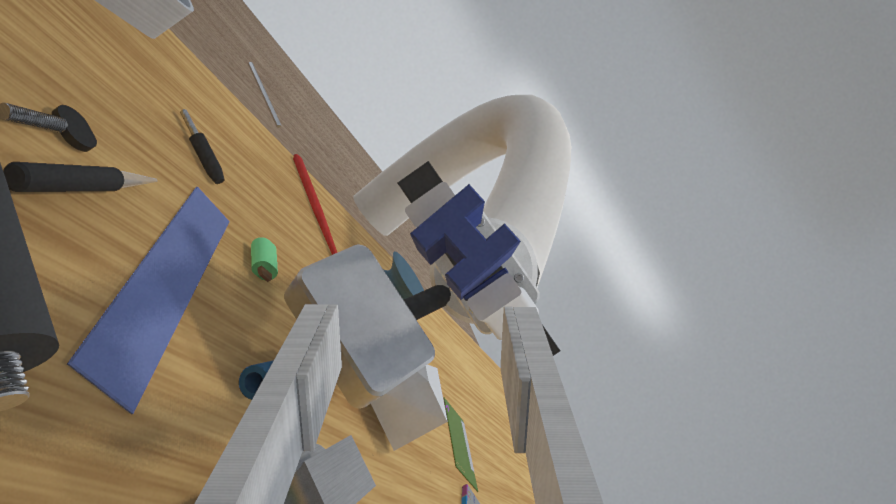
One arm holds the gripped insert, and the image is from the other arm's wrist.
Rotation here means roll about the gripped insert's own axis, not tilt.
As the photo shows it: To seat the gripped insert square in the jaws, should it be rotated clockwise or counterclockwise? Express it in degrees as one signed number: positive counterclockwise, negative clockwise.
-7
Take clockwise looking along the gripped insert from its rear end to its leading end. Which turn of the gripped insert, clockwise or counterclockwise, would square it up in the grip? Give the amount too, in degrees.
Counterclockwise, 7 deg
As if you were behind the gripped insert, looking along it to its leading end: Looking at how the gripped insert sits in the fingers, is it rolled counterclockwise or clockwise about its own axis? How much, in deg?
Clockwise, 7 deg
